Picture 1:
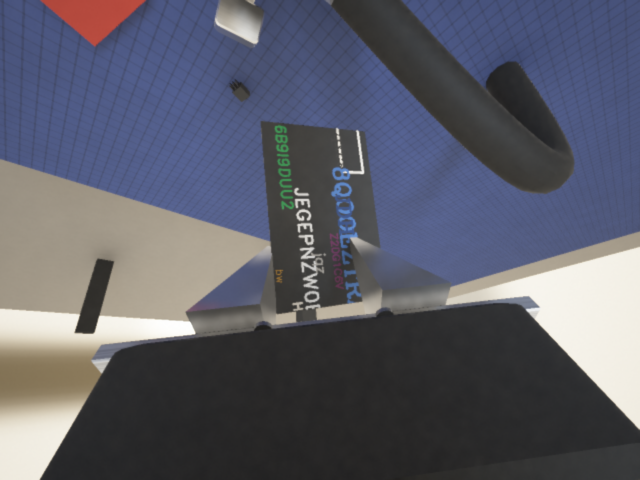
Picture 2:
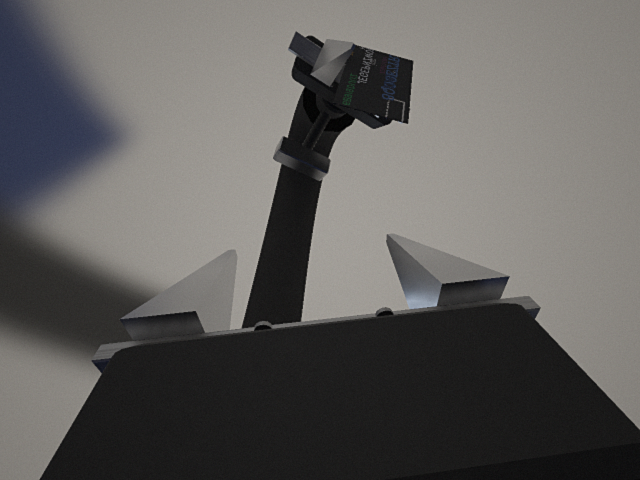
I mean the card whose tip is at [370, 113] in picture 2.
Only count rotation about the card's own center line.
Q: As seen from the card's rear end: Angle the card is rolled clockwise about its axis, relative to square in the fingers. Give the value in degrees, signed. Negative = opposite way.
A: +18.3

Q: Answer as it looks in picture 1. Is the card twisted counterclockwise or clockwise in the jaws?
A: Clockwise
